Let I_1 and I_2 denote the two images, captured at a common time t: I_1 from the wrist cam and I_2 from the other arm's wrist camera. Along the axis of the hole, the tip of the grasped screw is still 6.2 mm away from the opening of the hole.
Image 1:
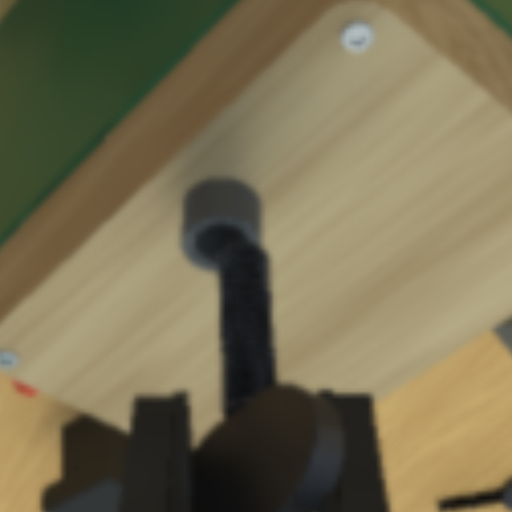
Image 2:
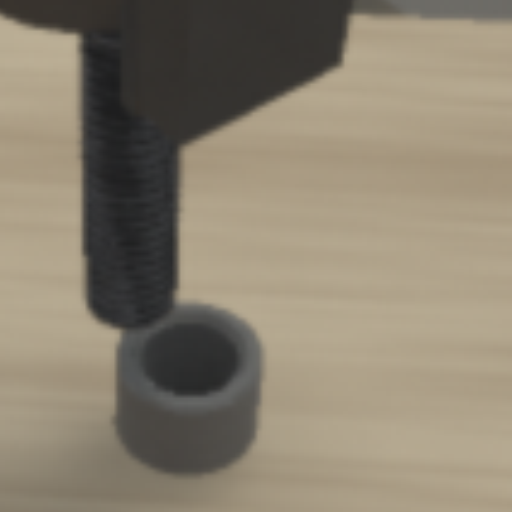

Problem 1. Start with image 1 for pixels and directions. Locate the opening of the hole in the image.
(221, 247)

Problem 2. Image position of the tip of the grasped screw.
(243, 258)

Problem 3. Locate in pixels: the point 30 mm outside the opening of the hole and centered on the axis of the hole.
(219, 400)

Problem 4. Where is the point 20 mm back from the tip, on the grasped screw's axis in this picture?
(248, 362)

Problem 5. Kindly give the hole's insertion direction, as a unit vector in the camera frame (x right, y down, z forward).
[-0.02, -0.78, 0.62]

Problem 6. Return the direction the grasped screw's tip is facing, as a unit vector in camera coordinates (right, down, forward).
[-0.06, -0.79, 0.61]

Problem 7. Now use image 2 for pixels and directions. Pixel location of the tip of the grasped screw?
(131, 299)

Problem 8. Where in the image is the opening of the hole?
(189, 353)

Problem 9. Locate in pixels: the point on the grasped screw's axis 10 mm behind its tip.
(130, 210)

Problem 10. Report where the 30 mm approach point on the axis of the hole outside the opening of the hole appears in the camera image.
(205, 83)

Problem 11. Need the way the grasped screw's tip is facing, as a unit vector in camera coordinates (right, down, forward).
[0.05, 0.61, 0.79]

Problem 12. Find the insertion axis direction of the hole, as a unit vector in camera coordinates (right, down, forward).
[0.03, 0.58, 0.81]

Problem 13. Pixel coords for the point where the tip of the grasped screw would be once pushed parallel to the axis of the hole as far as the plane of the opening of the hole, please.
(130, 349)

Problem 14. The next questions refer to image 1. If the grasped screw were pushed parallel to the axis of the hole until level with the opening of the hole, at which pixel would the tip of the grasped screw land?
(243, 229)

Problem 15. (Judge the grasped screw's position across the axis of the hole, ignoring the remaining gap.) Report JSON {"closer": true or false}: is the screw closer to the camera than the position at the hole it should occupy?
{"closer": true}

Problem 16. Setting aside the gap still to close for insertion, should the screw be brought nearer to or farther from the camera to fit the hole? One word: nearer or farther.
farther

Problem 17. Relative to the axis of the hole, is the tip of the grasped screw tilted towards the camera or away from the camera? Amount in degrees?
0.3° towards

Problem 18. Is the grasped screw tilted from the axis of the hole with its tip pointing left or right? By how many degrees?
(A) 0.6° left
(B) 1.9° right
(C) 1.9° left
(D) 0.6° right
C

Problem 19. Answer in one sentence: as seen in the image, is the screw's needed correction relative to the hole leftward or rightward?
Its needed correction is leftward.
